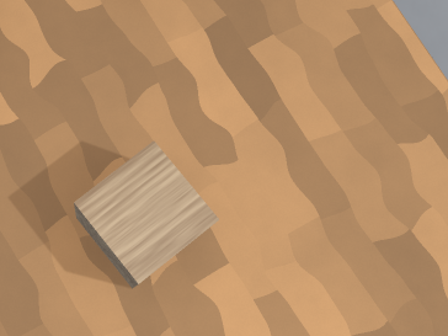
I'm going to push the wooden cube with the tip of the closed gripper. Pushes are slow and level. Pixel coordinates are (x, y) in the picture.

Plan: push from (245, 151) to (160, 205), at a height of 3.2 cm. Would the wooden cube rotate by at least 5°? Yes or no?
No
